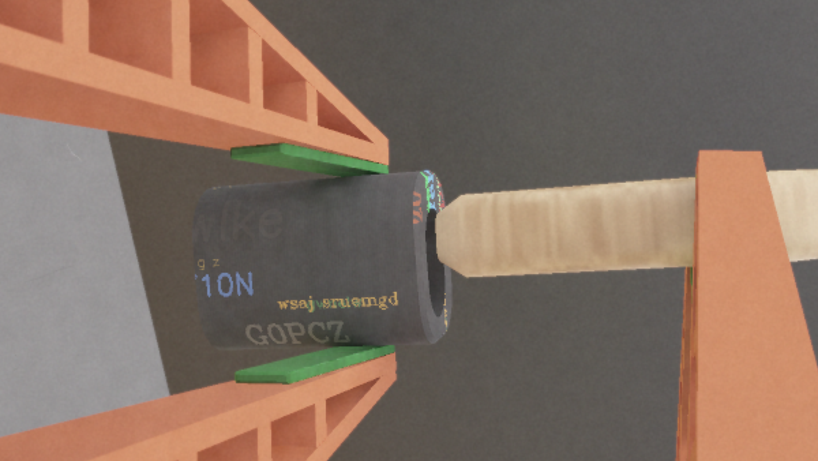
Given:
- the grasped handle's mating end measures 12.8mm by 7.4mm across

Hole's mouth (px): [435, 262]
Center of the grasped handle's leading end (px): [439, 237]
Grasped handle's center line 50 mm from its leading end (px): [783, 215]
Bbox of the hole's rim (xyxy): [425, 207, 445, 316]
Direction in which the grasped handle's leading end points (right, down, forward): [-0.96, 0.07, 0.28]
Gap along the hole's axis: 1 mm
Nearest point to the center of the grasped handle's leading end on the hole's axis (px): [443, 261]
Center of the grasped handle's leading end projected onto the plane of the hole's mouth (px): [431, 237]
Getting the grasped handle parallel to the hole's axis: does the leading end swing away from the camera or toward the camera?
Toward
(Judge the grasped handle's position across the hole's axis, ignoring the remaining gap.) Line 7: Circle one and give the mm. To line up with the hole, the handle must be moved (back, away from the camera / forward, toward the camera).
Back, away from the camera, 2 mm
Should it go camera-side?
No.
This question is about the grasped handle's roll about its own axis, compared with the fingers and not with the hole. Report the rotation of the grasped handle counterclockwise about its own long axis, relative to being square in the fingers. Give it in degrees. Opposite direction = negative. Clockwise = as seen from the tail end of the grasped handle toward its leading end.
30
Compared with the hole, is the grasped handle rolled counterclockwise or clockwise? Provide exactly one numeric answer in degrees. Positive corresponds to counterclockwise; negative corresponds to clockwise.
-8
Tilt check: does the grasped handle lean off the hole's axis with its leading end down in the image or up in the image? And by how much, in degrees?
0°
